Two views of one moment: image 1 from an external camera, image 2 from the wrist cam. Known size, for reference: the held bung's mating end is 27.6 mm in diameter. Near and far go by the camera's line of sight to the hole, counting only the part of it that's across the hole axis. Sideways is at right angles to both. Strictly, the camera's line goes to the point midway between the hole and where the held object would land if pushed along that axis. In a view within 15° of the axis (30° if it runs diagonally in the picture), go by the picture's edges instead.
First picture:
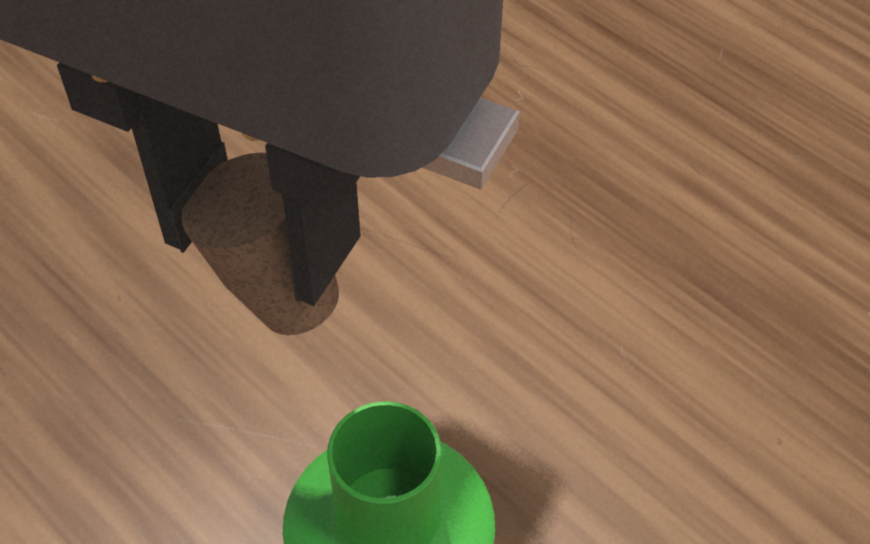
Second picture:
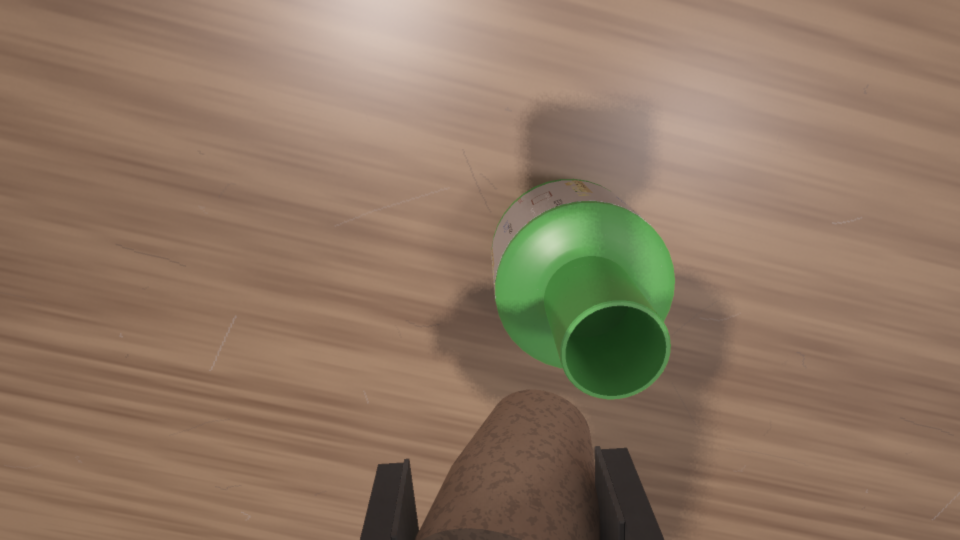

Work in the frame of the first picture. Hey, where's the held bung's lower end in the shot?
(300, 301)
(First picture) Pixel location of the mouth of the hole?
(384, 450)
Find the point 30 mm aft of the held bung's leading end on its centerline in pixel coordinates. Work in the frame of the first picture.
(255, 224)
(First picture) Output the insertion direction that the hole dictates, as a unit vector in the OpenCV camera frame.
[0.00, 0.59, 0.81]
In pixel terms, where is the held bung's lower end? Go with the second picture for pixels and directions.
(539, 432)
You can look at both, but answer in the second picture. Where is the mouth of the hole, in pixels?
(615, 352)
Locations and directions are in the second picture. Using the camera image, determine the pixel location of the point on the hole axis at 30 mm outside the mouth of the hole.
(645, 411)
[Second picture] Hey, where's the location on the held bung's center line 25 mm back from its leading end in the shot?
(514, 528)
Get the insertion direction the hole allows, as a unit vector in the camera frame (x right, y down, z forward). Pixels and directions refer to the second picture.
[0.00, -0.33, 0.95]
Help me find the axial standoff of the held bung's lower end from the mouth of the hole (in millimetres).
45.5 mm
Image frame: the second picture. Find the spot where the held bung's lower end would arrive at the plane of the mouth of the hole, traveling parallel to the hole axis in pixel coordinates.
(521, 335)
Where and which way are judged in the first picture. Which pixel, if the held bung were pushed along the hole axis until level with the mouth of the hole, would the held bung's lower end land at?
(313, 392)
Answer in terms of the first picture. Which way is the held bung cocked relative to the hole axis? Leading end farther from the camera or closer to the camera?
closer
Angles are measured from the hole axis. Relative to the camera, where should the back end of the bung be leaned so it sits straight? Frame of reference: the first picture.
Toward the camera
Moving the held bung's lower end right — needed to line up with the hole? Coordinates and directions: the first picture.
yes
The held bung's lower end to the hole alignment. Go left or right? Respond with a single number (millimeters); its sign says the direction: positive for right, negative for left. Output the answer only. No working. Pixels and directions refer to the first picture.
17.7
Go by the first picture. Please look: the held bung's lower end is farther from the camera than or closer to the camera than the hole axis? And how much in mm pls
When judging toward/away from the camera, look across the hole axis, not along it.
farther, 20.8 mm
